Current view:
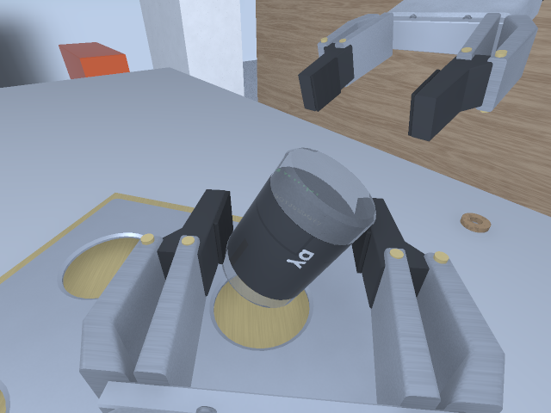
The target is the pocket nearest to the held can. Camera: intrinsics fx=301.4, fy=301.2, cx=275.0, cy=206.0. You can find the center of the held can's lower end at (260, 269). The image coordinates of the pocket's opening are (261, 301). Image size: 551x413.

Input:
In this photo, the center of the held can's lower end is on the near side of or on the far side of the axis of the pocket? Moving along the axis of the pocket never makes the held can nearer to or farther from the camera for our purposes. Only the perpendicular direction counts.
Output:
Far side

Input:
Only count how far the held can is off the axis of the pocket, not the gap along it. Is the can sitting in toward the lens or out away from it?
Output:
out

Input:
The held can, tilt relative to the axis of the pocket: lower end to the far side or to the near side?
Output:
Far side

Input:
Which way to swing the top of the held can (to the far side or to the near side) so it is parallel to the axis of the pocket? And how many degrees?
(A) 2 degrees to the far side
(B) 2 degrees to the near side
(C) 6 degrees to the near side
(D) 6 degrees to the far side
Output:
D

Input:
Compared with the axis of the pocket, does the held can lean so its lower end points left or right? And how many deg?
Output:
29 degrees left

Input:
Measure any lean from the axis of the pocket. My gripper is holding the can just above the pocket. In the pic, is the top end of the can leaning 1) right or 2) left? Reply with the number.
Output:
1

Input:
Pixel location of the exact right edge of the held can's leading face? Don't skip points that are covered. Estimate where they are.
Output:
(293, 279)

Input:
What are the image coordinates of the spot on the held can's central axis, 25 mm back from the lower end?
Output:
(285, 239)

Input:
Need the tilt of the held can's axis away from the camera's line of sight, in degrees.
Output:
45

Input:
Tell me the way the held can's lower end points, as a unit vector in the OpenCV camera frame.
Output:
[-0.49, 0.67, 0.55]

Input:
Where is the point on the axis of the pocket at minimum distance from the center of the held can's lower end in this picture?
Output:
(261, 275)

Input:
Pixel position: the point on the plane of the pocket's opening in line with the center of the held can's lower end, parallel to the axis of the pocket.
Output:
(260, 295)
